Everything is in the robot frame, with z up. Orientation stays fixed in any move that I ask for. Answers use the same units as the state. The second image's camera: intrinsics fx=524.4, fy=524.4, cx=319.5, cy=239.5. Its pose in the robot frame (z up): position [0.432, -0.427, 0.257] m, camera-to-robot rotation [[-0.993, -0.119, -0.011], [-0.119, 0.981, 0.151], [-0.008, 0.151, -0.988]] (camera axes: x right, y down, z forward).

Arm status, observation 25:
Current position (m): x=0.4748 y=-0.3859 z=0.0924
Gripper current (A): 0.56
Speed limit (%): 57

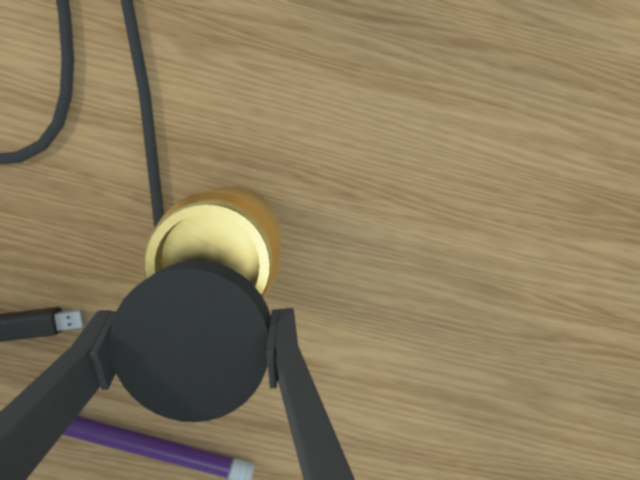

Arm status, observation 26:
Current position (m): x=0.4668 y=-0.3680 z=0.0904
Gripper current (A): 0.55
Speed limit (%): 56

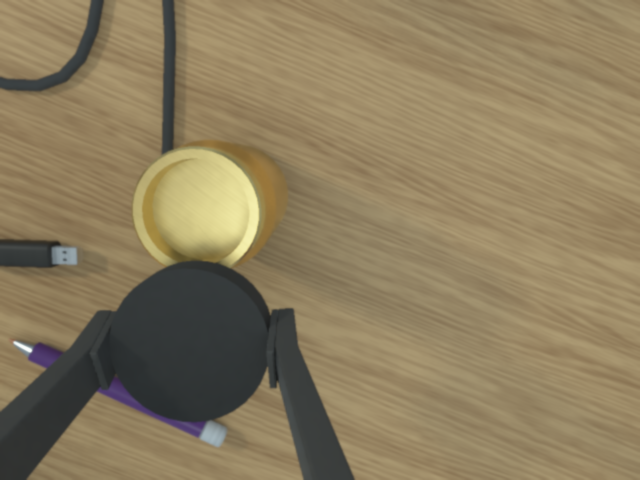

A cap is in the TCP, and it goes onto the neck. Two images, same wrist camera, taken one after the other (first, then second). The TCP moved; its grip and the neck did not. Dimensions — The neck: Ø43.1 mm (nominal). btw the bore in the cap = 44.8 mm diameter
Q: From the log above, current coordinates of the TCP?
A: x=0.4668 y=-0.3680 z=0.0904
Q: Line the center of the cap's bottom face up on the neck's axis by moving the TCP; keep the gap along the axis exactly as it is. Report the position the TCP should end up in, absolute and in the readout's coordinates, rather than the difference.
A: x=0.4722 y=-0.4075 z=0.0904
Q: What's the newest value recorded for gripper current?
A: 0.55 A
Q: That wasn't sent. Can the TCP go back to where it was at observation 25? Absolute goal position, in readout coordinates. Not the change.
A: x=0.4748 y=-0.3859 z=0.0924
